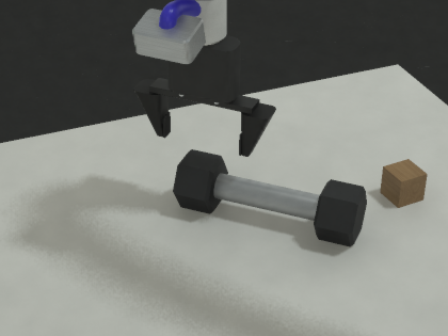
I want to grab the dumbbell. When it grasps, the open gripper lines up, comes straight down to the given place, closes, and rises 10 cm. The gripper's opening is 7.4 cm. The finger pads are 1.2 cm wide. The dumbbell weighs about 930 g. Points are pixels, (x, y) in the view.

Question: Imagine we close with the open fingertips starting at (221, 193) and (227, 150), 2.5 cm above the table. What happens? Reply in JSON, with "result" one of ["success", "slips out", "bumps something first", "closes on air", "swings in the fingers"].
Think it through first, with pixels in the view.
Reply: Way in: a finger hits the dumbbell at (228, 188).
Answer: {"result": "bumps something first"}
